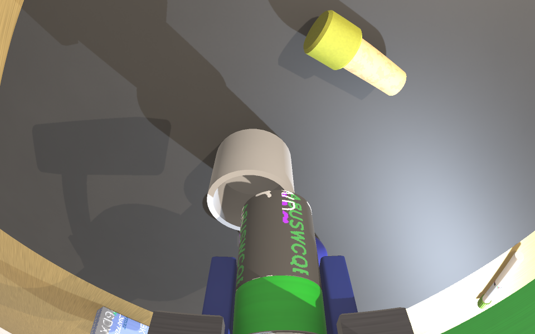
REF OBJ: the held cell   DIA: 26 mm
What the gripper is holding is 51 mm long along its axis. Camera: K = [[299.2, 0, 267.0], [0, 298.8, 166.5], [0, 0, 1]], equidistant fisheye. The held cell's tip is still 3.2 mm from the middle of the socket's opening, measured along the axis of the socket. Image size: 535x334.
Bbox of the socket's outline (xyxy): [213, 175, 288, 228]
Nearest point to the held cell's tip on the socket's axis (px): (250, 210)

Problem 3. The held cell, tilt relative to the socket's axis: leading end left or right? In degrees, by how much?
0.0°
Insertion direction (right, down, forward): [0.00, -0.62, 0.78]
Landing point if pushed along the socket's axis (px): (276, 208)

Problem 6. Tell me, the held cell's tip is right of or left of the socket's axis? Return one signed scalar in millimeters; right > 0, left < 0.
9.6

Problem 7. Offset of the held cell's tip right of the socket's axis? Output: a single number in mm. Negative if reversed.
9.6
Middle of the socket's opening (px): (250, 204)
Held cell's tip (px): (276, 214)
